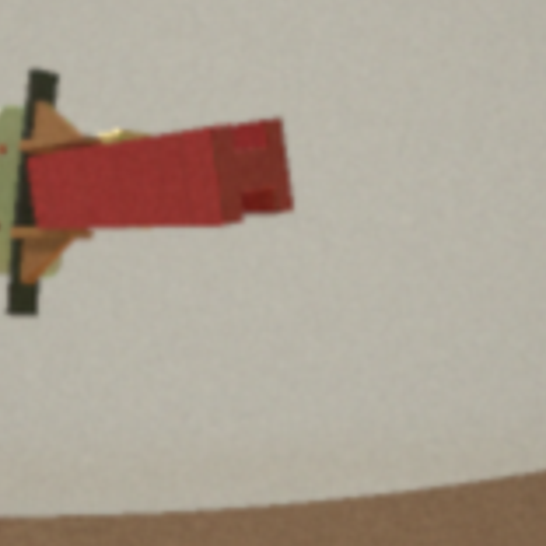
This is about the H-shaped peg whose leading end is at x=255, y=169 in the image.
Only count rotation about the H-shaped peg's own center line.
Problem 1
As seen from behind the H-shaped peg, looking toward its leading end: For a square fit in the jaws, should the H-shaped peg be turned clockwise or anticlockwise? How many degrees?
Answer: 15 degrees anticlockwise

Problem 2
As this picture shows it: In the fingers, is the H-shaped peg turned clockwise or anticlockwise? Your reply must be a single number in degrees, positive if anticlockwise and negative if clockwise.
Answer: 15

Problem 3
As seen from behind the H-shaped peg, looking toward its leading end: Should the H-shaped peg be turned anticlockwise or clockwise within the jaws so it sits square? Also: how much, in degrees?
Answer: 15 degrees anticlockwise

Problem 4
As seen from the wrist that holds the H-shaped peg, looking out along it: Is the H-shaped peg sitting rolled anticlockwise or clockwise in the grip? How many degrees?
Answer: 15 degrees clockwise
